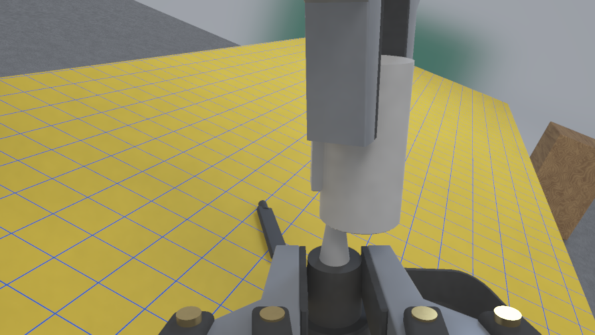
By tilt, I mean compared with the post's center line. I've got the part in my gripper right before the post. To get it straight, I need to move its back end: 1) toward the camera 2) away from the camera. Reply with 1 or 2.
1

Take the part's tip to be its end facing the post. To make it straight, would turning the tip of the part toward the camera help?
No

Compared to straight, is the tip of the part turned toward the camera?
Yes

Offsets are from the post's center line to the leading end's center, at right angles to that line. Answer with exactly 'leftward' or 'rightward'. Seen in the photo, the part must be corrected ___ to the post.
leftward

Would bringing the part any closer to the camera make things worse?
No

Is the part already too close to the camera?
No

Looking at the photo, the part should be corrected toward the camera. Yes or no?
Yes
